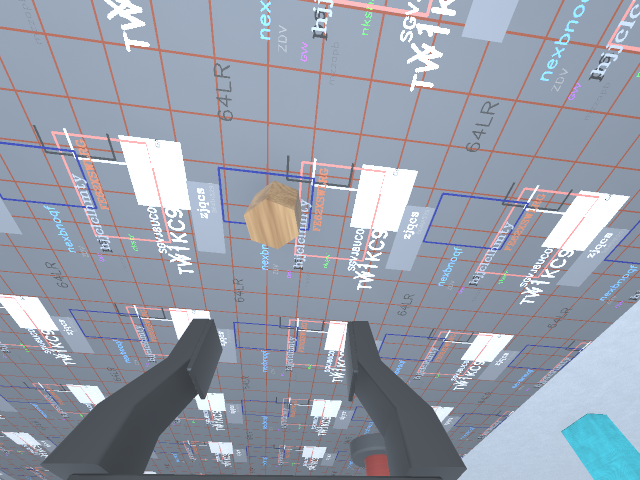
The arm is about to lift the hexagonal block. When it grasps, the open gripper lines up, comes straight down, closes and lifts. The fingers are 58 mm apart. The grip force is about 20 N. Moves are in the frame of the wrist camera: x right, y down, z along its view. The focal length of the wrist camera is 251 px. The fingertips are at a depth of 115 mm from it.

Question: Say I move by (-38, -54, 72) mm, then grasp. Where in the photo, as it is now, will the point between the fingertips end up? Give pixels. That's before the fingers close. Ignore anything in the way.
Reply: (245, 226)

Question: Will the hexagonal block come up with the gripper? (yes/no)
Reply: no
